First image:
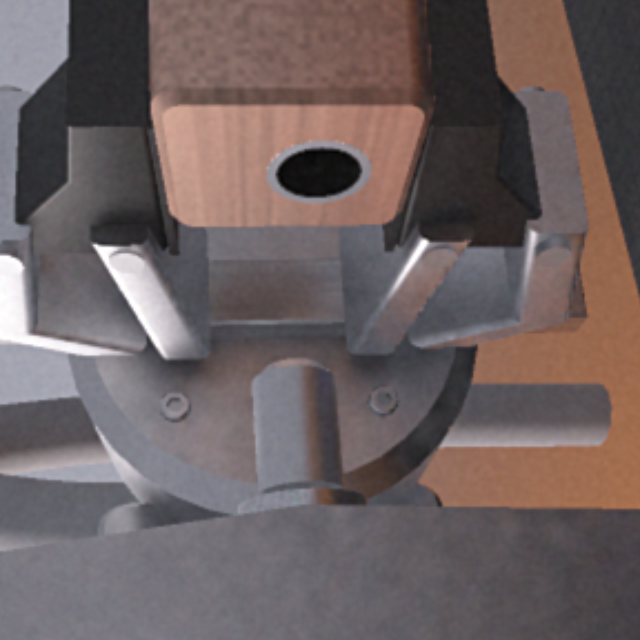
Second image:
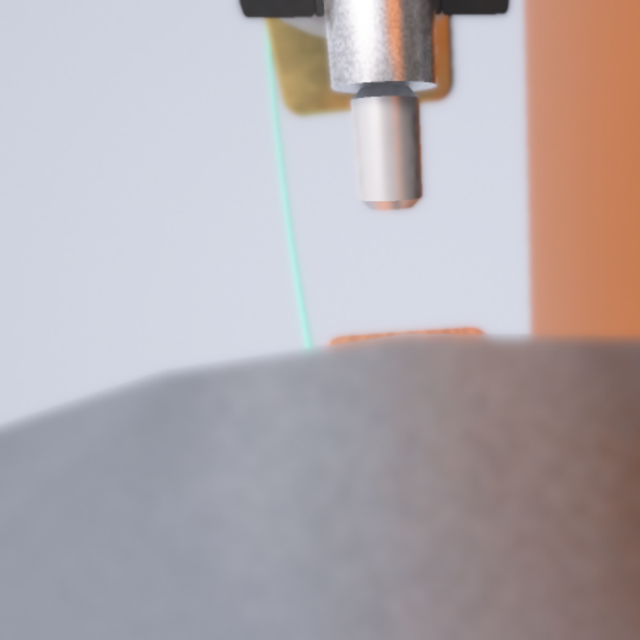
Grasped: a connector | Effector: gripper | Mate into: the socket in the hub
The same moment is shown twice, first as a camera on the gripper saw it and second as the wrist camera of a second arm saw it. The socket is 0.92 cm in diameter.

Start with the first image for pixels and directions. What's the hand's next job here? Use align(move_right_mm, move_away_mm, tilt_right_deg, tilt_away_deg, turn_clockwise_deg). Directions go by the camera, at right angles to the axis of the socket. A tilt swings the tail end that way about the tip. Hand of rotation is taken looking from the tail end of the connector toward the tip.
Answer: align(3.7, 0.5, -1, 2, 0)
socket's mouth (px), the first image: [318, 173]
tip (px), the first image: [293, 370]
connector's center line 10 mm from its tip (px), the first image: [299, 465]
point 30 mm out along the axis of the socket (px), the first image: [334, 446]
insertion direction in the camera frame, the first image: [-0.05, -0.98, 0.19]
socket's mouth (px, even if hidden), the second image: [428, 357]
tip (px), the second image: [391, 207]
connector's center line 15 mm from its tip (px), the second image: [384, 78]
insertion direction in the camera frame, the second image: [0.05, 0.91, 0.41]
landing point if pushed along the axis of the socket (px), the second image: [402, 358]
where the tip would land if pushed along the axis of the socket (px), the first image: [283, 172]
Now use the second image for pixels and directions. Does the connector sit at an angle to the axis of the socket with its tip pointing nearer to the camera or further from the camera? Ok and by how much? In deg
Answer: 2° nearer
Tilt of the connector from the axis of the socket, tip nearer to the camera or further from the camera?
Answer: nearer
